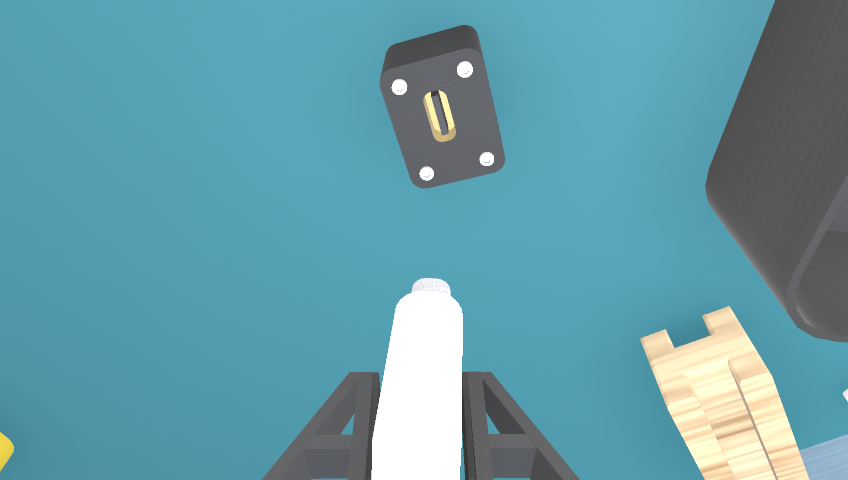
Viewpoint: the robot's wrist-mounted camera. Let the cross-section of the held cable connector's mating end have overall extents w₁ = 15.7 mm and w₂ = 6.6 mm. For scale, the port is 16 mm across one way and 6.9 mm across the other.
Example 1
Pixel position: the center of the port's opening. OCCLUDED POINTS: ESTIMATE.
[439, 116]
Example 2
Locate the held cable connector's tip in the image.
[430, 315]
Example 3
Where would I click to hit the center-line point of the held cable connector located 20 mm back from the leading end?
[423, 397]
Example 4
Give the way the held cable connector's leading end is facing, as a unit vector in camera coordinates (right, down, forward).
[0.06, -0.49, 0.87]
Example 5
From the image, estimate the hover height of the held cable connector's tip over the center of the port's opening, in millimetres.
85.1
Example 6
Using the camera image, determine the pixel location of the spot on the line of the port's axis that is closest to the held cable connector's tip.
[442, 313]
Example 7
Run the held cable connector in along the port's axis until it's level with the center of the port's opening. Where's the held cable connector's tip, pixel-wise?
[433, 118]
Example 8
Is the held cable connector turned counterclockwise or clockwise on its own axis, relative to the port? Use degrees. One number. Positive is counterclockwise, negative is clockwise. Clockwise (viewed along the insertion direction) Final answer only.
-16
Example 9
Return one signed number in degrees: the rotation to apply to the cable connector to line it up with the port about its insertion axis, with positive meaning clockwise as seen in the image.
-16
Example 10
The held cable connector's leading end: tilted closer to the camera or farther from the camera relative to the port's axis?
Farther
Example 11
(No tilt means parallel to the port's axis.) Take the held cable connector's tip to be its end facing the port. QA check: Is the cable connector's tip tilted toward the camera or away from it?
The tip is tilted 6° away from the camera.
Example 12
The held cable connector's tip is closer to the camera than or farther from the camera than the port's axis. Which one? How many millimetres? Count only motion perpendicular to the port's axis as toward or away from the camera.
0.5 mm farther
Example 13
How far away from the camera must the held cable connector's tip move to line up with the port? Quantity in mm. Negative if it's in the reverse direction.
-0.5
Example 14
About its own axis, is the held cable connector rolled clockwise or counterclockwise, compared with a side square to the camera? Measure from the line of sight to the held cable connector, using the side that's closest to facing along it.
Counterclockwise
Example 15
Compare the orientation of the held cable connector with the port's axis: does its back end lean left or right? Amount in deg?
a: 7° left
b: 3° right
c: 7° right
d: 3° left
d
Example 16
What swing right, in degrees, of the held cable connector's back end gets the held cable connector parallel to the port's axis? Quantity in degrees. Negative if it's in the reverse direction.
3
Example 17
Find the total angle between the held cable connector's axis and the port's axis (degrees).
6
